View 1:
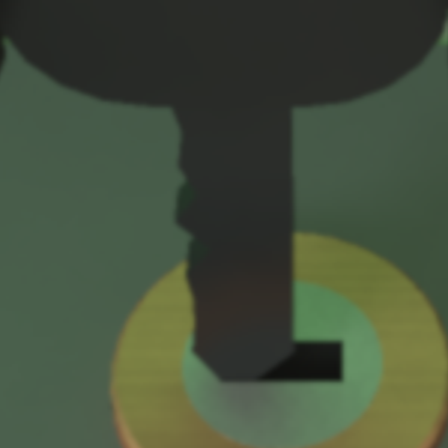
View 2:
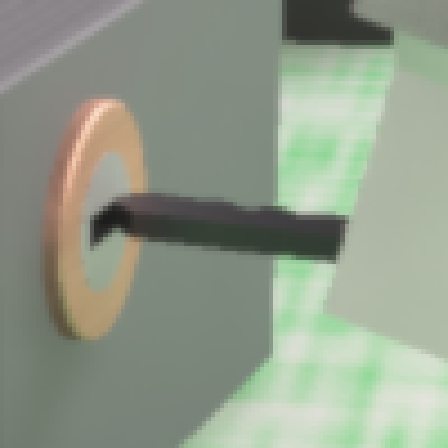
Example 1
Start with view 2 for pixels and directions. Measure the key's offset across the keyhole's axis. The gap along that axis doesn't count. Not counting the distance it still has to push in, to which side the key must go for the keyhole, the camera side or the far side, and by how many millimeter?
To the camera side, 2.8 mm.
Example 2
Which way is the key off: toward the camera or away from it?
Away from the camera, 2.8 mm.
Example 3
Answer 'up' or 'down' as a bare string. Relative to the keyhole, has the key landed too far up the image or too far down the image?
up
